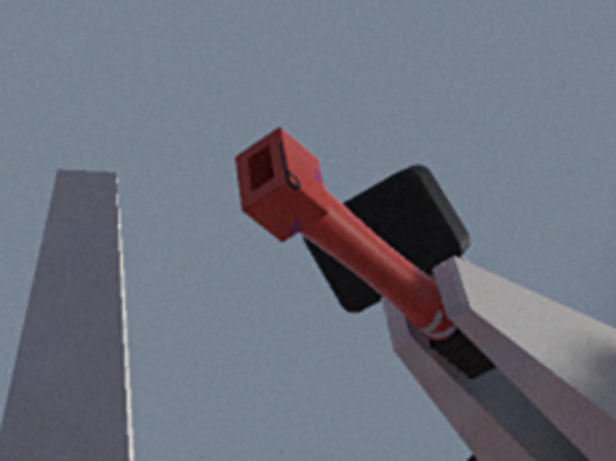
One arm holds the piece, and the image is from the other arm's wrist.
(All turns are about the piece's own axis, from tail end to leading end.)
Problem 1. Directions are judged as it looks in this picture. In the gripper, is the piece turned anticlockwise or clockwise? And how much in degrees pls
0°
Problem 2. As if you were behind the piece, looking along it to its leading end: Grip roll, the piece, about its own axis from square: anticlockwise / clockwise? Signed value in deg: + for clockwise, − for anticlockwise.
0
